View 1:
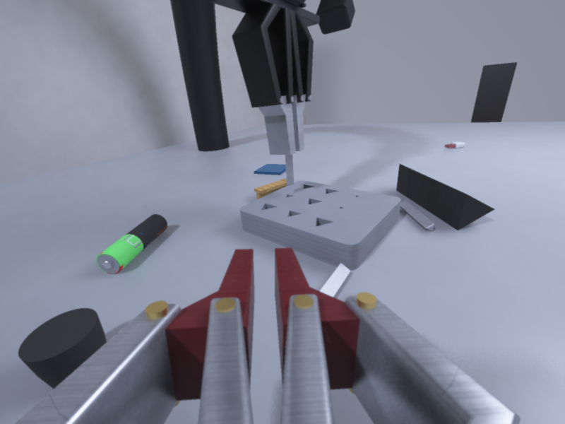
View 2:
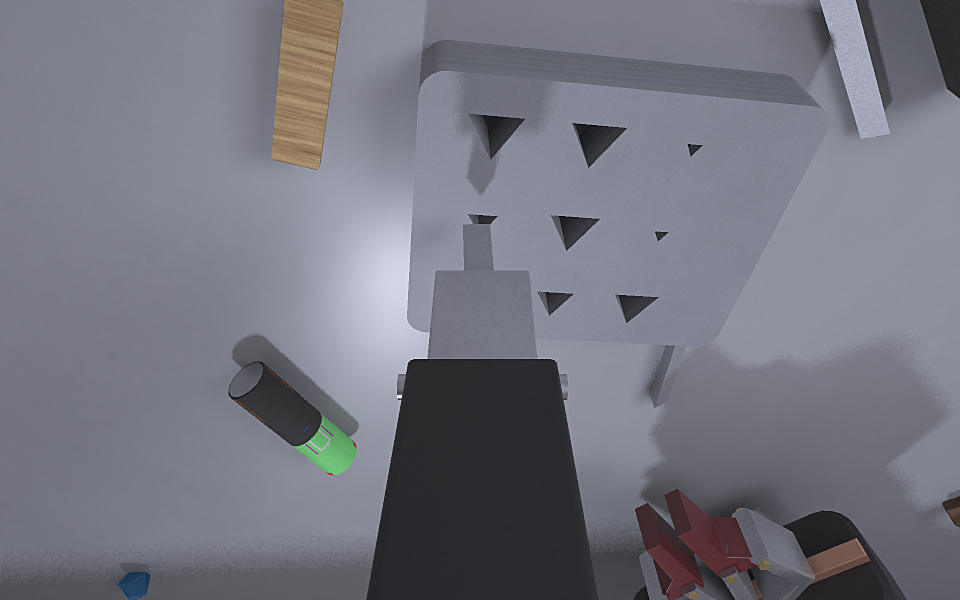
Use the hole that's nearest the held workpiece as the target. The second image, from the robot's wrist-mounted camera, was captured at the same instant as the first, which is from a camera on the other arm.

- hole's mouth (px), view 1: x=289, y=195
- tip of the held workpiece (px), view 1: x=289, y=184
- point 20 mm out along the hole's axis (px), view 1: x=287, y=176
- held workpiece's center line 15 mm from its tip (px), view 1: x=288, y=169
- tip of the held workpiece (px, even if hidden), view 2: x=476, y=229
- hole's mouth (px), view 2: x=481, y=222
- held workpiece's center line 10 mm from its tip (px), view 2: x=477, y=250
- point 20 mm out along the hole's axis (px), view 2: x=484, y=264
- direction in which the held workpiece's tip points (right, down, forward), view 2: [-0.04, -0.67, 0.74]
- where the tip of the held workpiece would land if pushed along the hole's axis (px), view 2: x=475, y=210
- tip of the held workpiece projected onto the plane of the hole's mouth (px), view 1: x=289, y=194

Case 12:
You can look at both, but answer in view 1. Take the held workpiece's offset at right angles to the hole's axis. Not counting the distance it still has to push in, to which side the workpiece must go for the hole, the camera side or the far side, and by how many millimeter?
To the camera side, 4.9 mm.

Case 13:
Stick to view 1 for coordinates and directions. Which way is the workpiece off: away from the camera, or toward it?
away

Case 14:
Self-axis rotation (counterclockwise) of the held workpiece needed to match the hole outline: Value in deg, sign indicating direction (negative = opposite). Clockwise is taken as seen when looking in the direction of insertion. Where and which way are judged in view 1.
-7

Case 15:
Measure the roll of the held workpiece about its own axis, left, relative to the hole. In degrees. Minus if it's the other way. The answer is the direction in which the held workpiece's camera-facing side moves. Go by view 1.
-7
